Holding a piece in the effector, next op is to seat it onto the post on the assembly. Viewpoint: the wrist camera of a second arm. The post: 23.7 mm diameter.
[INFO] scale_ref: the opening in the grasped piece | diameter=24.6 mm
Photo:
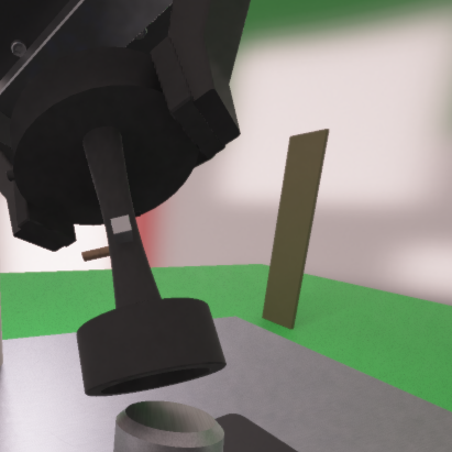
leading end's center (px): [155, 381]
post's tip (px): [169, 414]
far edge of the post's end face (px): [169, 401]
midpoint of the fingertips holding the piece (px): [113, 191]
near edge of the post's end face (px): [169, 431]
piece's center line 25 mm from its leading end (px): [132, 281]
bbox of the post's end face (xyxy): [125, 400, 215, 432]
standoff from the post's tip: 7 mm
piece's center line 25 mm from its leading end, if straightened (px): [163, 269]
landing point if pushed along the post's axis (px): [153, 413]

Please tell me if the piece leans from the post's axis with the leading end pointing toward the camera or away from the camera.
toward

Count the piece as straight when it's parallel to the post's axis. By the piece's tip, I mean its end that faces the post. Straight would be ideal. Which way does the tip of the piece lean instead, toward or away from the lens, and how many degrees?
Toward the lens, 20°

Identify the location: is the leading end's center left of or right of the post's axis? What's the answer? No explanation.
left

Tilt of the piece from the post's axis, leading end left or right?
right
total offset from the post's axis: 4 mm
